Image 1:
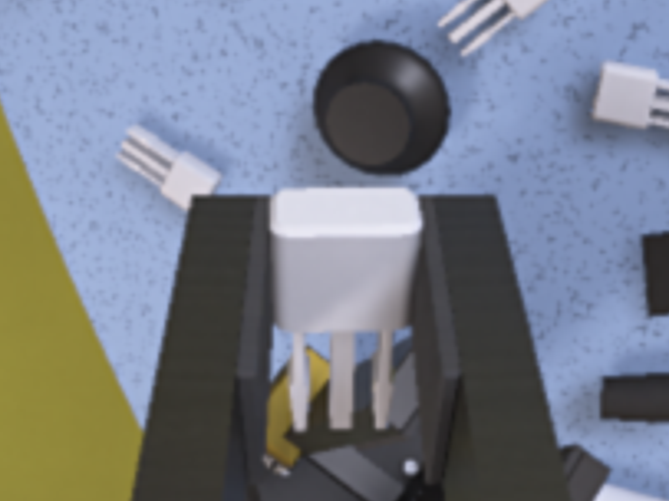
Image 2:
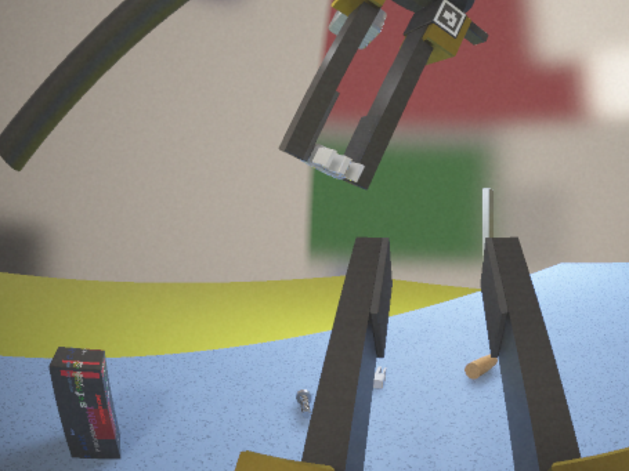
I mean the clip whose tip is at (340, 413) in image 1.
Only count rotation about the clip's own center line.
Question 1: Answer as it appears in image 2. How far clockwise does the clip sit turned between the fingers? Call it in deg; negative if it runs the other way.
1
